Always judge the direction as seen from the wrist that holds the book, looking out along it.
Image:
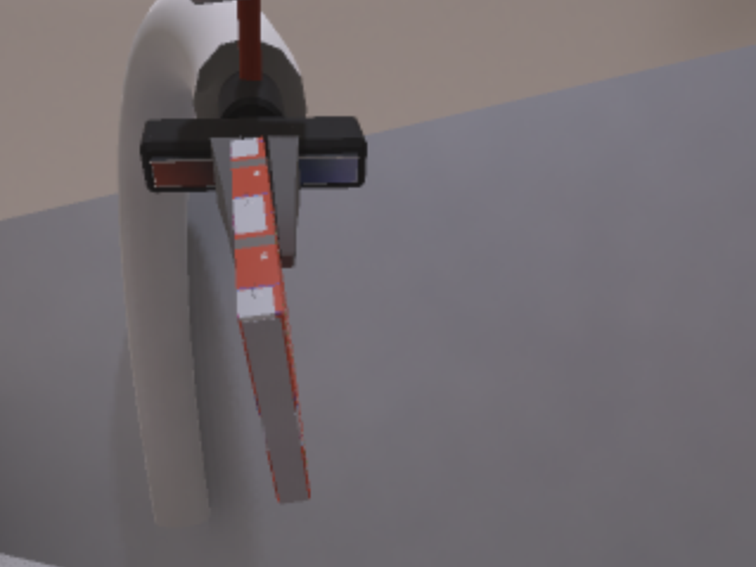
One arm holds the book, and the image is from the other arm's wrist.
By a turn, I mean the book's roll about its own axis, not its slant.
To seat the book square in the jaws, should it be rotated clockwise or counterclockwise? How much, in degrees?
6° counterclockwise
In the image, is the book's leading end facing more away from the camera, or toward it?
toward
